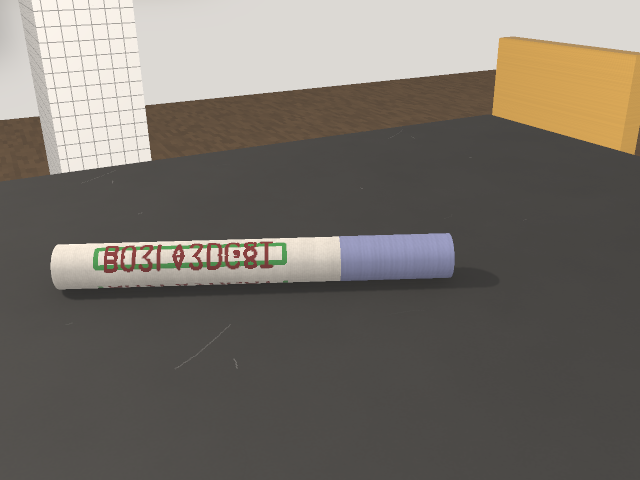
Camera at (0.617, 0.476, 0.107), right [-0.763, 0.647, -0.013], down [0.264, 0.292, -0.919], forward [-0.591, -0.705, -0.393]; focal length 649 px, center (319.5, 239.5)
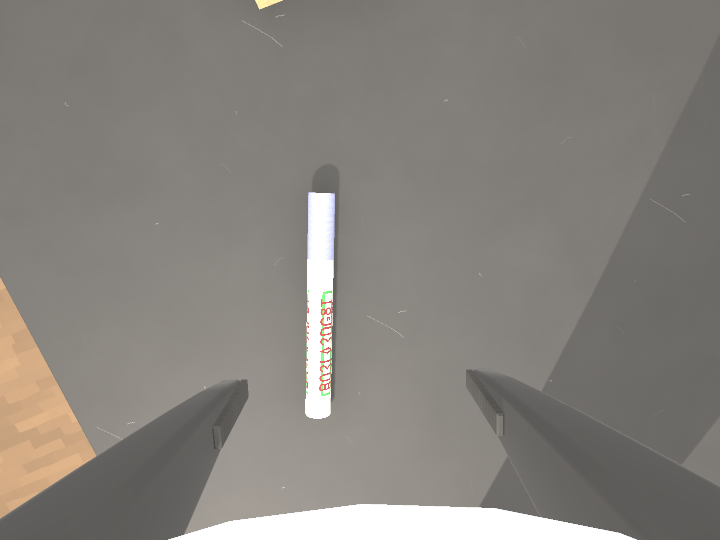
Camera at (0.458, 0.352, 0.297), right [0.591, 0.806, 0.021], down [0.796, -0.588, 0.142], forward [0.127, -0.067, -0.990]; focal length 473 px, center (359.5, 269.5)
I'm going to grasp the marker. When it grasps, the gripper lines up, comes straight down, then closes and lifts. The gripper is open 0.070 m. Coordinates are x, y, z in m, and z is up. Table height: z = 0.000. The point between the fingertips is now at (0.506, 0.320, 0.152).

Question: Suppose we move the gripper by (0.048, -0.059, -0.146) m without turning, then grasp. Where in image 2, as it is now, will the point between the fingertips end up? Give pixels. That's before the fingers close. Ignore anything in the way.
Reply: (324, 407)

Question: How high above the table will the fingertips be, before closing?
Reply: 0.006 m

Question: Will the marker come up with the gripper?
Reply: Yes.

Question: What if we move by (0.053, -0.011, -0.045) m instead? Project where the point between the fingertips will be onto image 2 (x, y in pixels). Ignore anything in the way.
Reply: (407, 451)

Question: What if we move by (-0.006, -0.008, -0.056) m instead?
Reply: (332, 334)

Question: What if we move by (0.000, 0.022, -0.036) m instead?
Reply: (399, 316)

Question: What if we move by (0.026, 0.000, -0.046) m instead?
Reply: (392, 389)

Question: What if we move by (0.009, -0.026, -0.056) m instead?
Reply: (320, 384)

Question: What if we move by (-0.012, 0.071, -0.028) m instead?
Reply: (493, 217)

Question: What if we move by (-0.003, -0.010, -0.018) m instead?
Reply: (330, 374)

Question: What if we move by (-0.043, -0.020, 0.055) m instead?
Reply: (151, 379)
